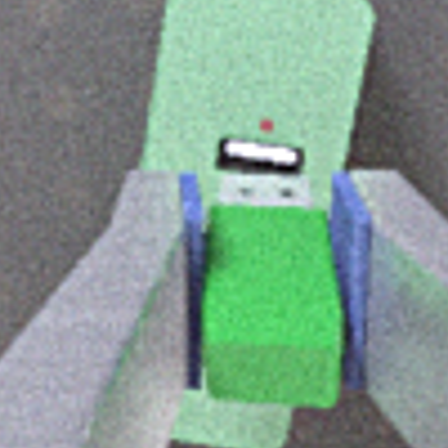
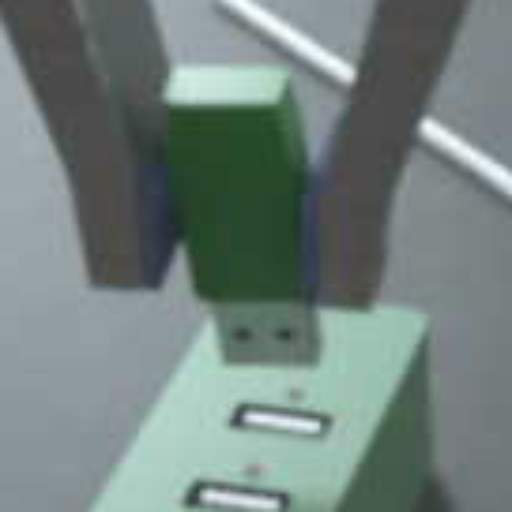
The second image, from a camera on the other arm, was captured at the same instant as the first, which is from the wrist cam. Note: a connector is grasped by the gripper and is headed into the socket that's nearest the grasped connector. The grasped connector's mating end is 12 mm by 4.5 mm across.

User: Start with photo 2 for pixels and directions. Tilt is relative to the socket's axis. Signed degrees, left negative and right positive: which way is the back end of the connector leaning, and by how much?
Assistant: -3.6°
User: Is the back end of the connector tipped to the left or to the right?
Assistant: left
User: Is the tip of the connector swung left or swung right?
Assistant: It's swung right.
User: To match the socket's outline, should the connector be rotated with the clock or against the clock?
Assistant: with
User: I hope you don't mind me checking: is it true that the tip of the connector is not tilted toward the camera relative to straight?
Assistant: Yes
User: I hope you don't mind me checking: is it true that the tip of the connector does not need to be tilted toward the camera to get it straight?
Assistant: No
